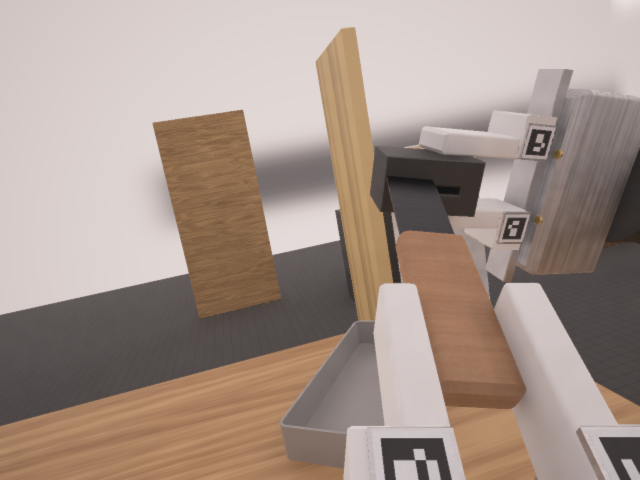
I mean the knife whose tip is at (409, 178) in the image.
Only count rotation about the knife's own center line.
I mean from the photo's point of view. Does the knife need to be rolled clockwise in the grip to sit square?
No
